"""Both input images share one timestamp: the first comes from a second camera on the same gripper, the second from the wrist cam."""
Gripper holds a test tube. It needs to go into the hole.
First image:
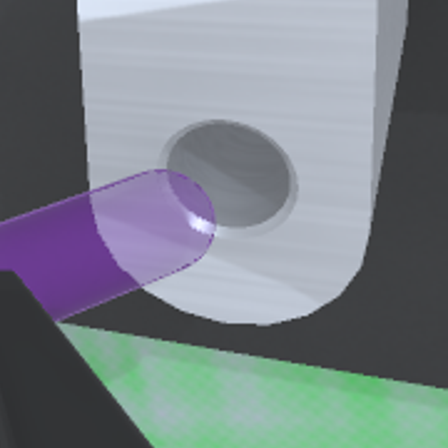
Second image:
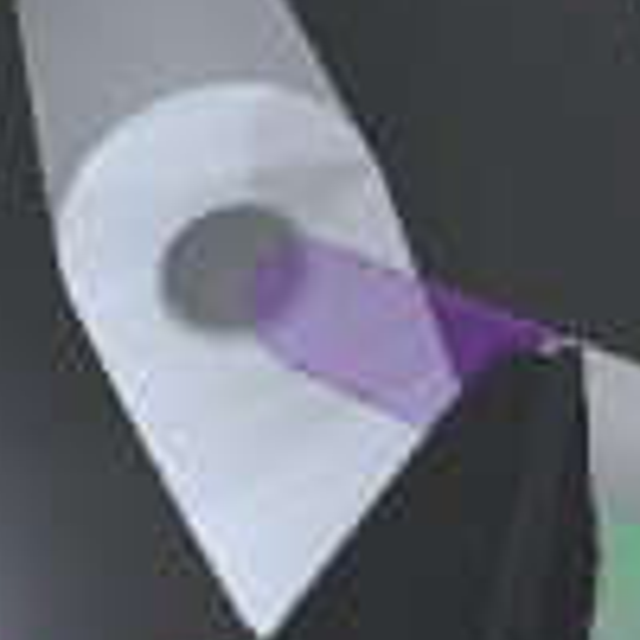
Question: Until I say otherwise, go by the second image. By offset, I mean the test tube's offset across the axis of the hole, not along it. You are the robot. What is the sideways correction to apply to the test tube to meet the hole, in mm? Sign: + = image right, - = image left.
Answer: -2 mm
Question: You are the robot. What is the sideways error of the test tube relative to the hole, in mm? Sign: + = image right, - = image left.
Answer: +2 mm
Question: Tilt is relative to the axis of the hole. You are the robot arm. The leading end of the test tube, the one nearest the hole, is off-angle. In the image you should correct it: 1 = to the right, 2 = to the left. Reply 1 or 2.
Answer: 1
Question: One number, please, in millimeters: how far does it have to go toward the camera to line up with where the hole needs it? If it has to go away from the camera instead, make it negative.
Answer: -1 mm
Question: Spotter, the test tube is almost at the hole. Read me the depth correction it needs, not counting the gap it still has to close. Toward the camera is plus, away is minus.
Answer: -1 mm
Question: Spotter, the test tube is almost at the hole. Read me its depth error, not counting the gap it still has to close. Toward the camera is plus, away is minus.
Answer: +1 mm
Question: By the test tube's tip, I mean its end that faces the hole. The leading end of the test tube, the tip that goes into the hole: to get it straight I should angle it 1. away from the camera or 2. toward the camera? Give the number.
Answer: 1
